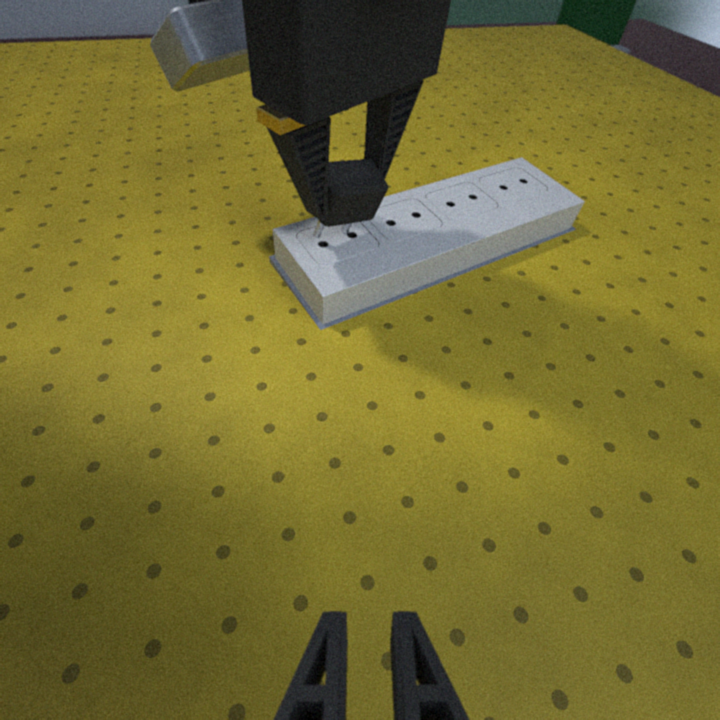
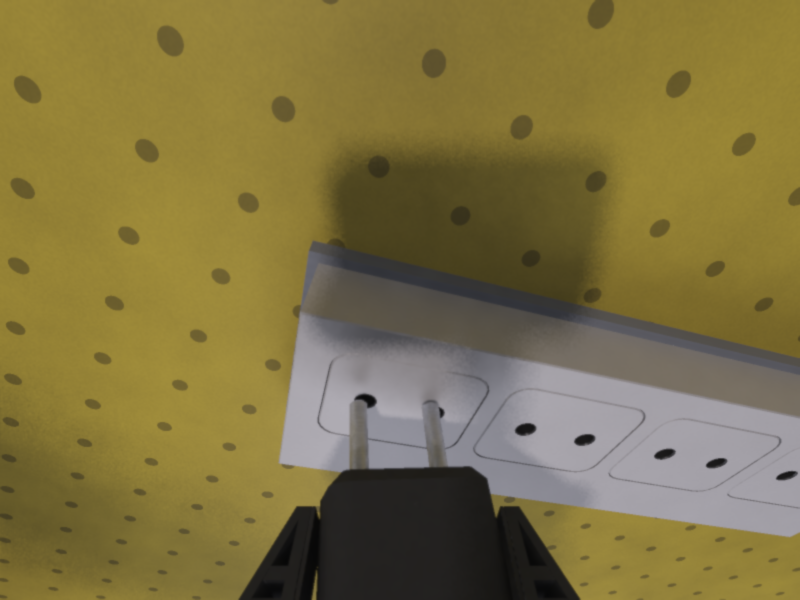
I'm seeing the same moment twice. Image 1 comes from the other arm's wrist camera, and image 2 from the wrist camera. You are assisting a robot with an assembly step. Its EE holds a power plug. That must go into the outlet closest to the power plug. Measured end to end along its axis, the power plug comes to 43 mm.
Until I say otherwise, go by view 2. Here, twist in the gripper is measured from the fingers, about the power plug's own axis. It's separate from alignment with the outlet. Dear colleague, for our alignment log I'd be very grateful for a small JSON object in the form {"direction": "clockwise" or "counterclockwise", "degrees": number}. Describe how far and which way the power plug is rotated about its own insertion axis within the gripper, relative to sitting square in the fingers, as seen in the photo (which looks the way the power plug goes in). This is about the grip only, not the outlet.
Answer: {"direction": "clockwise", "degrees": 16}

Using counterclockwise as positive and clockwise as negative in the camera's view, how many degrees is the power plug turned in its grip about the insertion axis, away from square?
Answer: -16°

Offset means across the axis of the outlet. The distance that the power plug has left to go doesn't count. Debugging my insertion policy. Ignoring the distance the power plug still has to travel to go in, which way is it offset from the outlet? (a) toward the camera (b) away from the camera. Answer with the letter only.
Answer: a

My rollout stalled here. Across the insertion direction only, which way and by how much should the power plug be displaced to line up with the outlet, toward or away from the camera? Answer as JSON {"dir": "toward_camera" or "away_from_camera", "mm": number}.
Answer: {"dir": "away_from_camera", "mm": 4.5}

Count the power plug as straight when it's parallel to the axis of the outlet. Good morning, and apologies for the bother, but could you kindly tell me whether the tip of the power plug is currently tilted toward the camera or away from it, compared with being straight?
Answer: Toward

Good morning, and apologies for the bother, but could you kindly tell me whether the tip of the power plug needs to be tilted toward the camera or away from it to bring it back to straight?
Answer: Away

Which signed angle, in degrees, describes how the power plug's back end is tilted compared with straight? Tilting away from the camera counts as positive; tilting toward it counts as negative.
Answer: +16°

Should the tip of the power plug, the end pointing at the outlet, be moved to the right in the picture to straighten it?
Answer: Yes

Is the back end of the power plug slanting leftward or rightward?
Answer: It slants rightward.

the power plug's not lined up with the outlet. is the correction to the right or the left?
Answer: to the right

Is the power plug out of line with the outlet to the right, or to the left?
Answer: left

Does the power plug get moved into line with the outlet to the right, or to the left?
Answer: right
